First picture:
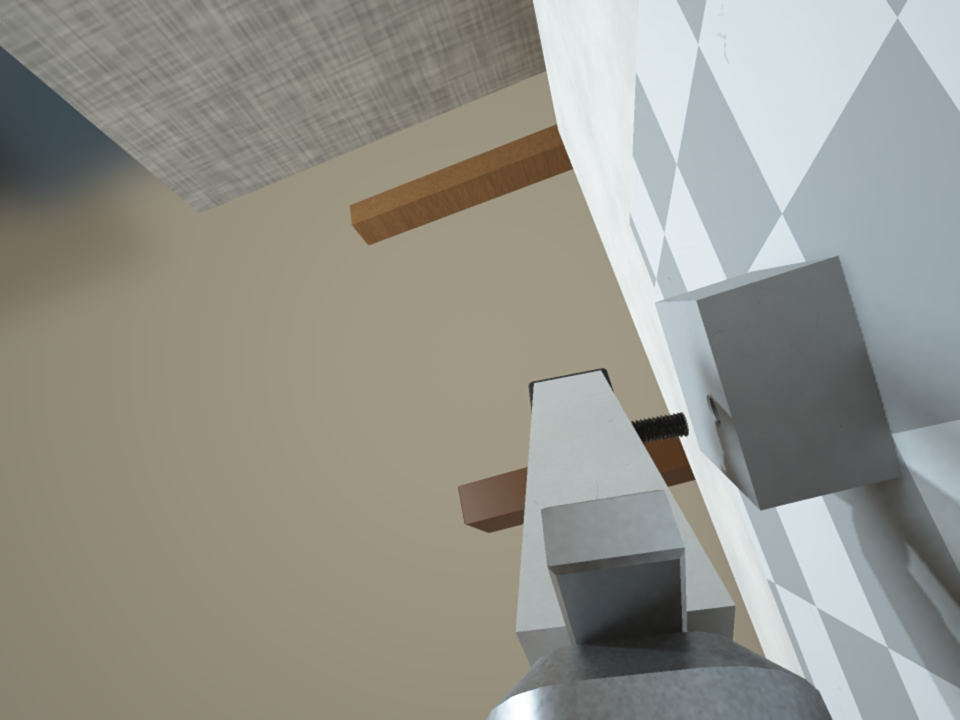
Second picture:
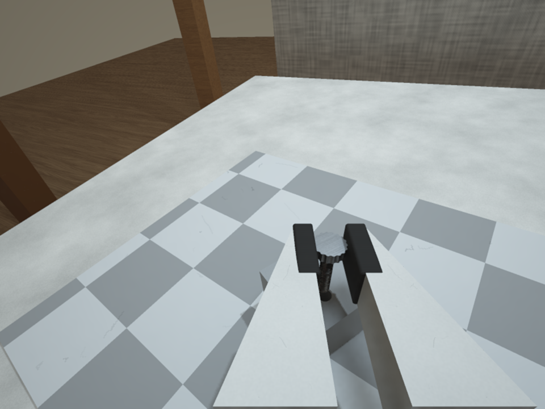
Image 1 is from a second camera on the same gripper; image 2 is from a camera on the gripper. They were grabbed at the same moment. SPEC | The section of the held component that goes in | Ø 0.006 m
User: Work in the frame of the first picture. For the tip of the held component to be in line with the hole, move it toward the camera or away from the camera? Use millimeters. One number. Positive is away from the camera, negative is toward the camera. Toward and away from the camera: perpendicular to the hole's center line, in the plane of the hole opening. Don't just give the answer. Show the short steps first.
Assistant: The first picture: leading end at (685, 423), hole at (713, 411)
The second picture: leading end at (322, 287), hole at (324, 294)
Let g be the gap along the axis, d the offset away from the first picture's camera, and s the offset downward in the first picture
s ≈ 1.1 mm
In the first picture it looks 6.7 mm out along the axis: 0.98 g + 0.2 d = 6.7
In the second picture it looks -0.9 mm across the axis (right is positive): -0.83 d - 0.56 s = -0.9
Solving: g = 6.8 mm, d = 0.3 mm
Answer: -0.3

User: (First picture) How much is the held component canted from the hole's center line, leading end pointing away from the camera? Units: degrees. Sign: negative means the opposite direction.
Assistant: 3
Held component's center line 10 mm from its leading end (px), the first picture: (641, 431)
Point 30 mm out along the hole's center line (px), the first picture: (586, 446)
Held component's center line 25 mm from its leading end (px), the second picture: (328, 249)
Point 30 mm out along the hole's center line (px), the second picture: (325, 253)
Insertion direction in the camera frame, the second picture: [0.10, 0.77, 0.63]
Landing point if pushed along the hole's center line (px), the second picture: (322, 295)
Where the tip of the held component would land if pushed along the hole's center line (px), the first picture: (714, 415)
